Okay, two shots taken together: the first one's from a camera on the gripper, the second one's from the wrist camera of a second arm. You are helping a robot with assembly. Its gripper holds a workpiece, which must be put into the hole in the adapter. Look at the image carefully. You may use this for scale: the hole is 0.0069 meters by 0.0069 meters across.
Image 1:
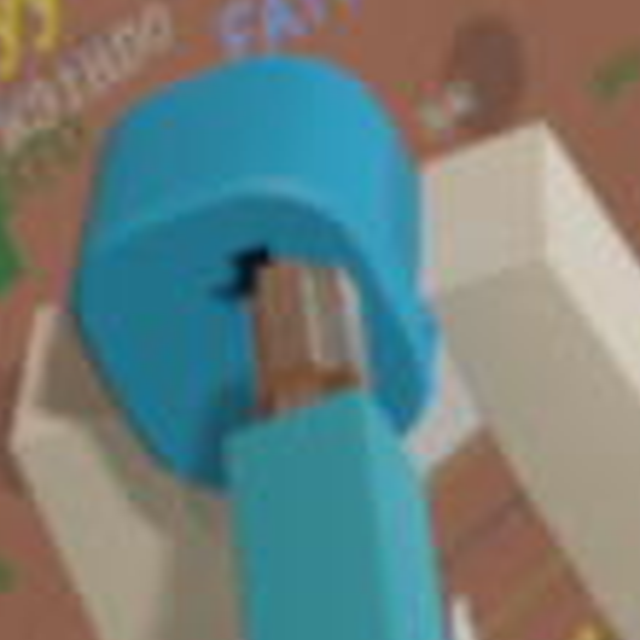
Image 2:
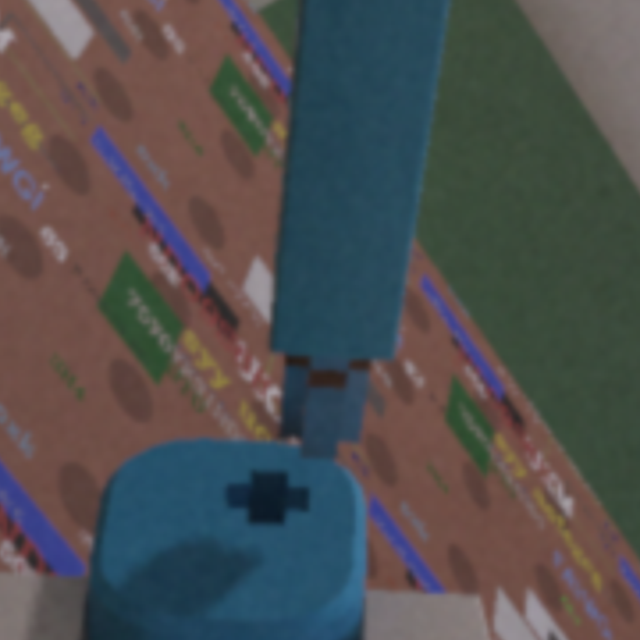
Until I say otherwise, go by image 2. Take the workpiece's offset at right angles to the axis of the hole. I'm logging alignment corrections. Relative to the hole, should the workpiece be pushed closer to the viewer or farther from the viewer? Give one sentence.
It should be pushed closer to the viewer.
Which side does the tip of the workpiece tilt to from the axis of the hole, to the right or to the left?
Left
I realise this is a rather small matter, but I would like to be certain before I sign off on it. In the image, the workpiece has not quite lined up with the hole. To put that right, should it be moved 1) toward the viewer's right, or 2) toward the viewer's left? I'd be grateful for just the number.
2
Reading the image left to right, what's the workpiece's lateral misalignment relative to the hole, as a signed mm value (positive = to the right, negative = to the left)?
+3.9 mm
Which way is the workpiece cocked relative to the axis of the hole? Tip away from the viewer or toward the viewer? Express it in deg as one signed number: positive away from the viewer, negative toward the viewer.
15
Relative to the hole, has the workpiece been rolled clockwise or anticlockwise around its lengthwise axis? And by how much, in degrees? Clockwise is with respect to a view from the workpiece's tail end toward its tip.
1° anticlockwise
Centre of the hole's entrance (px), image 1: (265, 291)
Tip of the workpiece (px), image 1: (300, 293)
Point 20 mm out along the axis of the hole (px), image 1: (245, 460)
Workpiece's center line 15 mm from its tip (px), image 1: (322, 462)
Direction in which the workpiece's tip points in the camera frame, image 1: [-0.16, -0.72, 0.68]
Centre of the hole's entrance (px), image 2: (267, 497)
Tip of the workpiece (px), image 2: (319, 427)
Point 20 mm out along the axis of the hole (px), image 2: (277, 294)
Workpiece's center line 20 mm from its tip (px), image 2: (339, 263)
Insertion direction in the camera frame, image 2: [-0.08, 0.86, 0.50]
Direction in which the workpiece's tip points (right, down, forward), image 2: [-0.11, 0.70, 0.70]
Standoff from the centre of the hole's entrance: 5.8 mm
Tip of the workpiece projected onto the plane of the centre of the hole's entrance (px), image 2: (315, 483)
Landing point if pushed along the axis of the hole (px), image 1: (305, 247)
